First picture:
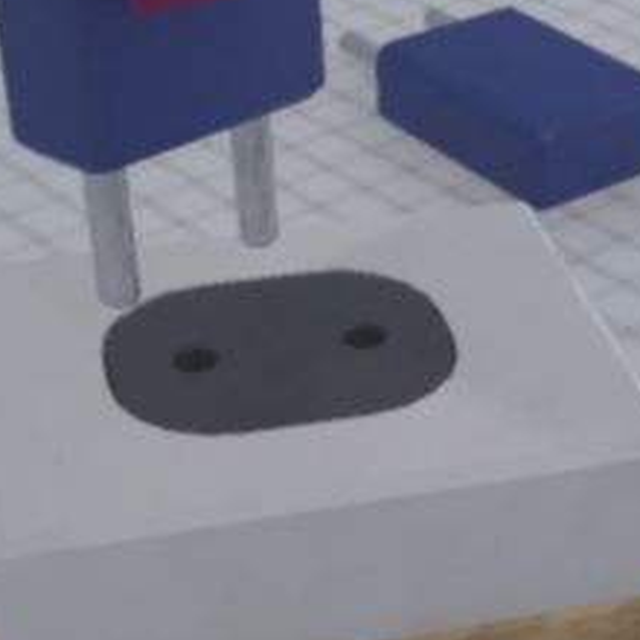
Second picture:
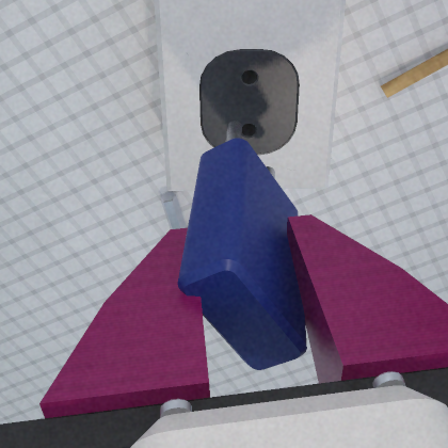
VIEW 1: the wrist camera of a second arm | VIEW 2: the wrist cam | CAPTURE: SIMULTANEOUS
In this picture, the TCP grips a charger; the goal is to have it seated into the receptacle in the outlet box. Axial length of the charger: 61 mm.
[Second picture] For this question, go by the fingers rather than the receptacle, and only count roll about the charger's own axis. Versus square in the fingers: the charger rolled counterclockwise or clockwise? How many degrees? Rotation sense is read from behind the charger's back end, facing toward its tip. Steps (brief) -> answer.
Across its tip, its midline runs from [245, 151] to [257, 146]
Square in the fingers, that would run from [244, 149] to [258, 149]
So it's rolled about 30° counterclockwise
Answer: counterclockwise, 30°

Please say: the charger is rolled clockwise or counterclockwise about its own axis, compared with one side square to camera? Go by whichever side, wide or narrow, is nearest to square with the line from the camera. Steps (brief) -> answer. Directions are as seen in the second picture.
Across its tip, its midline runs from [245, 151] to [257, 146]
Square to the camera, that would run from [244, 148] to [258, 149]
So it's rolled about 34° counterclockwise
Answer: counterclockwise

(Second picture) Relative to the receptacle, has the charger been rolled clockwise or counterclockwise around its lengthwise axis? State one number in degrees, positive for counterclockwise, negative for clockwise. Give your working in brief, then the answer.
Across its tip, its midline runs from [245, 151] to [257, 146]
Matched to the receptacle, that would run from [244, 148] to [258, 149]
So it's rolled about 32° counterclockwise
Answer: 32

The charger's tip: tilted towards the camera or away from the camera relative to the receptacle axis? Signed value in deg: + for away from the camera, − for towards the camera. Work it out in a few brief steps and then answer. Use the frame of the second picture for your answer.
If it were straight, the charger would be seen about 35° from end-on
It's seen about 35° from end-on
Its back end leans 35 - 35 = 0°
Answer: 0

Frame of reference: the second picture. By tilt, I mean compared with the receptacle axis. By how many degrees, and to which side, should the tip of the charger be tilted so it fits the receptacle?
6° to the left

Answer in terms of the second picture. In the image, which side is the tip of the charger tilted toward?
Right

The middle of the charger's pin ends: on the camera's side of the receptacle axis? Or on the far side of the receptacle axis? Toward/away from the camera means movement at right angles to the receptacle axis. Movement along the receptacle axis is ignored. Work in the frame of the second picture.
far side

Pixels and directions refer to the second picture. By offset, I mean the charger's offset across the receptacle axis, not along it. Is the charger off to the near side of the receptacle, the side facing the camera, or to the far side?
far

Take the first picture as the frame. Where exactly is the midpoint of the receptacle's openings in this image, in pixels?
[279, 346]

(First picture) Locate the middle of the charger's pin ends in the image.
[192, 270]

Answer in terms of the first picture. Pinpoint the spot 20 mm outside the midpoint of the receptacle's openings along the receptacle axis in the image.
[271, 184]

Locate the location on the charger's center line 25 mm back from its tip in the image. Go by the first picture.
[167, 39]

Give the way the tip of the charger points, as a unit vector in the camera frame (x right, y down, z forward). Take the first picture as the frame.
[0.02, 0.87, 0.49]

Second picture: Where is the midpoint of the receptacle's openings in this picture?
[249, 104]

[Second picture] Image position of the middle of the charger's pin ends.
[251, 149]

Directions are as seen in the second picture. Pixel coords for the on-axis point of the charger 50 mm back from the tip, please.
[245, 280]

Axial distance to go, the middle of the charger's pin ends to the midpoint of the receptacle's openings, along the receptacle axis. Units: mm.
11.1 mm

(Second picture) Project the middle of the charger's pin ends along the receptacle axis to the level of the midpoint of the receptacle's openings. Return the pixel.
[249, 129]

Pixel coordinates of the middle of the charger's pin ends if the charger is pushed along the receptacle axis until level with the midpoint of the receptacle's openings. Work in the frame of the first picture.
[199, 358]
